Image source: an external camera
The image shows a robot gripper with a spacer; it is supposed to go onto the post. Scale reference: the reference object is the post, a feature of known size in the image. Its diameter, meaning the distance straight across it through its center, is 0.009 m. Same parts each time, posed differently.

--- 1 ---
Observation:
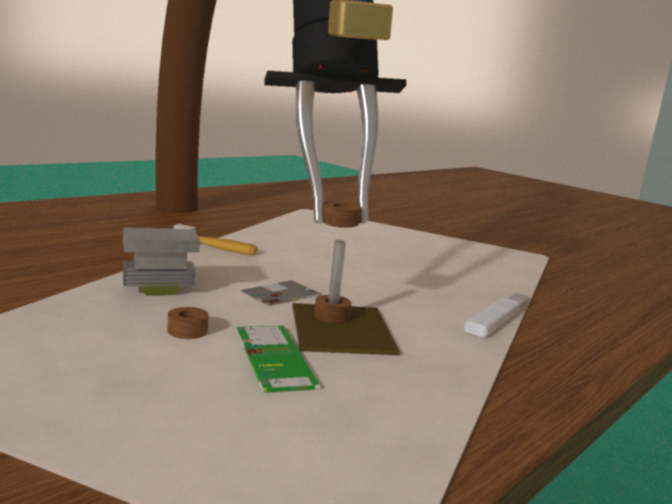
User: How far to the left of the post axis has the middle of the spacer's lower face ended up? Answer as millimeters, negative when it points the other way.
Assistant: 1

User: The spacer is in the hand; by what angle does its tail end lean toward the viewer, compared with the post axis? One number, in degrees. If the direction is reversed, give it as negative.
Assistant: 3

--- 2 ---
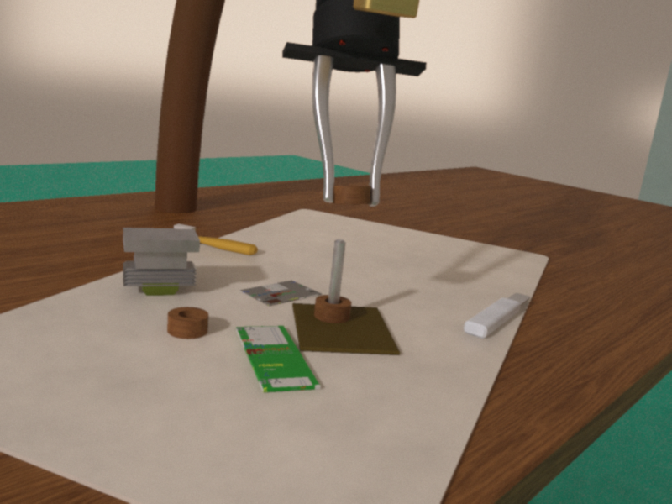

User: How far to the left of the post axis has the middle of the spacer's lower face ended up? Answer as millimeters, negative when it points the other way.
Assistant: -5

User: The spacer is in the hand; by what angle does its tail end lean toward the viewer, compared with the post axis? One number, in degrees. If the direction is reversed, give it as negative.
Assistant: -8

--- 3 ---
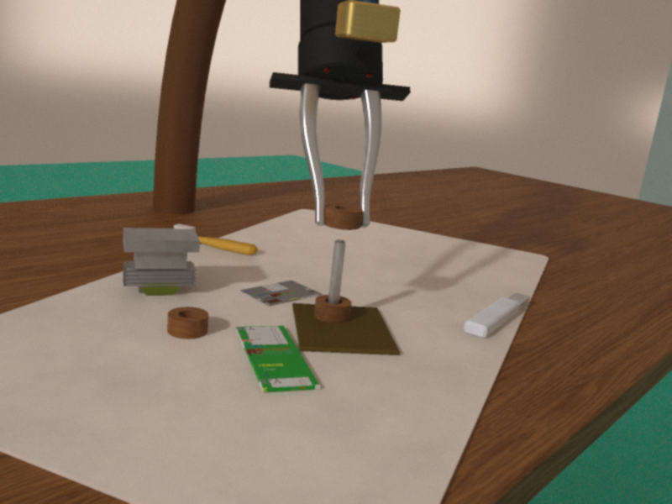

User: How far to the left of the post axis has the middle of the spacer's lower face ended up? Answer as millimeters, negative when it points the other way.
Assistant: 0

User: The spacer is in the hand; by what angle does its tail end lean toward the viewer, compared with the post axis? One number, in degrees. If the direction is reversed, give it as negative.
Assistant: 0

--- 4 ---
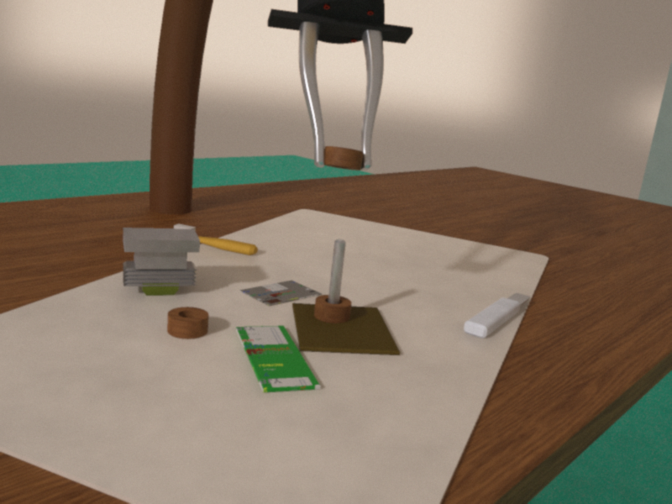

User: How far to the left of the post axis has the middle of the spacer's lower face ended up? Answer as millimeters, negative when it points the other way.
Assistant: 5

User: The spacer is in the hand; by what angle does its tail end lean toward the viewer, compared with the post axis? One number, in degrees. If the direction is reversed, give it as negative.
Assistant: -12

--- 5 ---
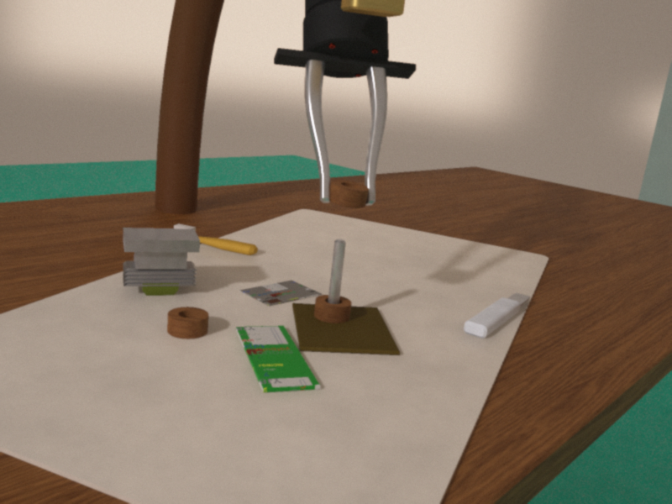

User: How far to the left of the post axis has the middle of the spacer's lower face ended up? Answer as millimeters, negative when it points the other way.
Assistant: -2

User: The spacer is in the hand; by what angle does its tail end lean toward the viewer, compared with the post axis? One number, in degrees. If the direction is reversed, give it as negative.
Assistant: 4

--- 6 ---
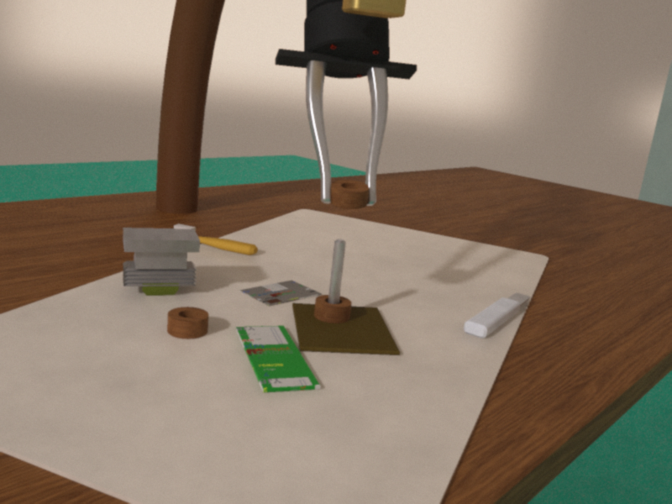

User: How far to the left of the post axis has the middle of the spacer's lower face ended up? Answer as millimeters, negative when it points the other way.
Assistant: -3

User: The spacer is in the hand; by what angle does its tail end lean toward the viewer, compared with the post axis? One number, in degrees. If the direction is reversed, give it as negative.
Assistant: 9

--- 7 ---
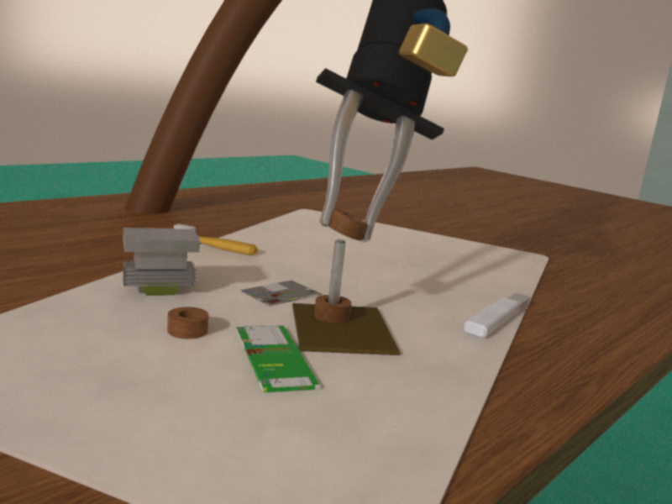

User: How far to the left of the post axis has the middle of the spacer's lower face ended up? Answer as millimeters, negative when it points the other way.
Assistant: -2

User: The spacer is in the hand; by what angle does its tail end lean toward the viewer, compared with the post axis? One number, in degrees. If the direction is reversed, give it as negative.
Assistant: -6

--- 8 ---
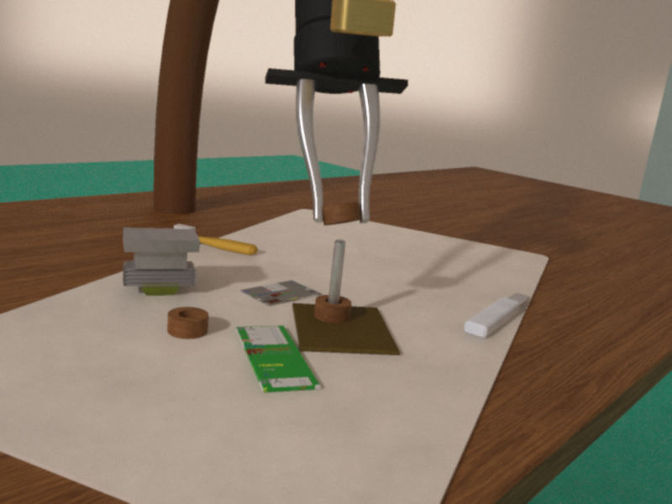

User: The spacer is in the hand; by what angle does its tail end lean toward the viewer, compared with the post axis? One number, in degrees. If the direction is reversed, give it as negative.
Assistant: -16
